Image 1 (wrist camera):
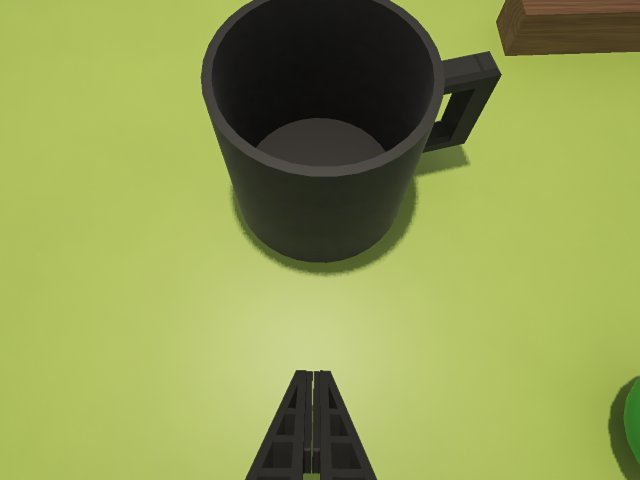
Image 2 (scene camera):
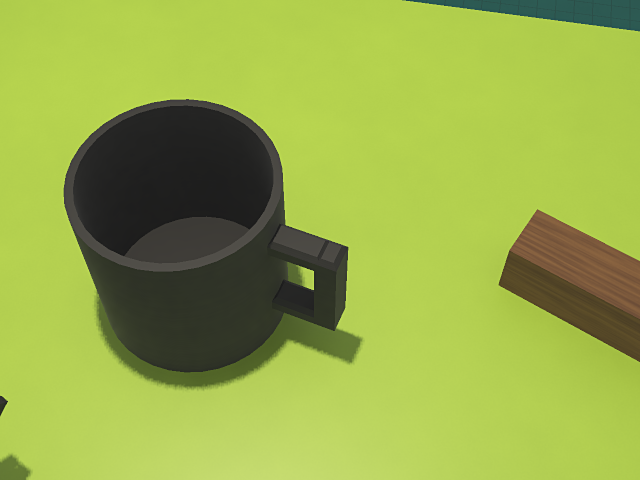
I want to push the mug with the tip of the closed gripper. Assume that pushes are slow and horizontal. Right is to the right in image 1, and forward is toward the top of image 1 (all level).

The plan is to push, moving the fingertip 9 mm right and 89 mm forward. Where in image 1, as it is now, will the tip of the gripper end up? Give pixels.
[336, 144]

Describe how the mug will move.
It slides along with almost no turn.

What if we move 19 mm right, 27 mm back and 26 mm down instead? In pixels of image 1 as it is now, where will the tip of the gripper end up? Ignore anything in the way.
[367, 467]

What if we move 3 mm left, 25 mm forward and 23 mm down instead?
[305, 318]

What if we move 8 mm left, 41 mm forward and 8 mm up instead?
[291, 252]

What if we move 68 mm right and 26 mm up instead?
[564, 372]

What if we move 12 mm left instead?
[276, 380]
